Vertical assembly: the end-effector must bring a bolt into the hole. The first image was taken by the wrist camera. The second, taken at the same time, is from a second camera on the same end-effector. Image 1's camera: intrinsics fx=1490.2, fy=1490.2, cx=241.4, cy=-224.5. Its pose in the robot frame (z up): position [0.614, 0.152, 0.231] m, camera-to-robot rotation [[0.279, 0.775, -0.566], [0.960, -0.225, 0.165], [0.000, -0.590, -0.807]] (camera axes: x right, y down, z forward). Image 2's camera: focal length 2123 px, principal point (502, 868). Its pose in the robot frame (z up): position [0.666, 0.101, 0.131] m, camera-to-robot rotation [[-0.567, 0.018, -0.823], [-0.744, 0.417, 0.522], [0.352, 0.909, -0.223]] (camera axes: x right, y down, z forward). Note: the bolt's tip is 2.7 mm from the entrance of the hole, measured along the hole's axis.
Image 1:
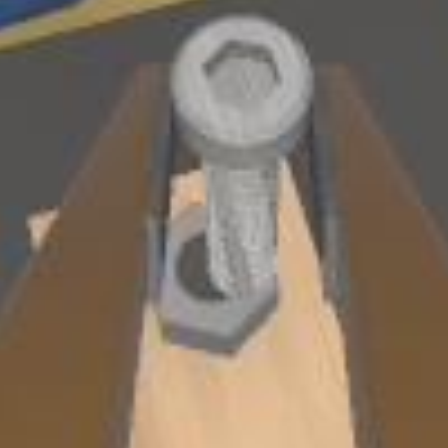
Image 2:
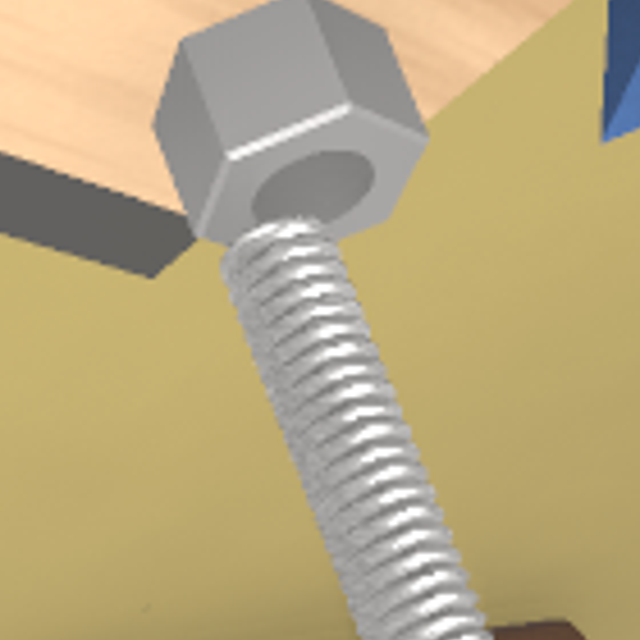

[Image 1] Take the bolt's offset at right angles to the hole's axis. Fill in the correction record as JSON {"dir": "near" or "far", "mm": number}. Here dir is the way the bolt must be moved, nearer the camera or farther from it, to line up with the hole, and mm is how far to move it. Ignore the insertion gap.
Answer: {"dir": "far", "mm": 0.8}
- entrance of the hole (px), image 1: (210, 266)
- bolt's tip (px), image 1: (241, 264)
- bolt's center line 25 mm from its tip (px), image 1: (241, 185)
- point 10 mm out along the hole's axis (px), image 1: (209, 237)
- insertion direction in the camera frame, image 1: [0.00, 0.59, 0.81]
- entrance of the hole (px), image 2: (313, 192)
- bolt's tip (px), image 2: (275, 249)
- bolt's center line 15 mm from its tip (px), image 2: (352, 448)
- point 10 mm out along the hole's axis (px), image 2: (365, 322)
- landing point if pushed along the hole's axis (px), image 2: (261, 215)
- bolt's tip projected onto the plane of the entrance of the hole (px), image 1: (241, 272)

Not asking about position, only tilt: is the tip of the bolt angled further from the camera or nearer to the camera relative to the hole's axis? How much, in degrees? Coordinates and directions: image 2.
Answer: 0 deg
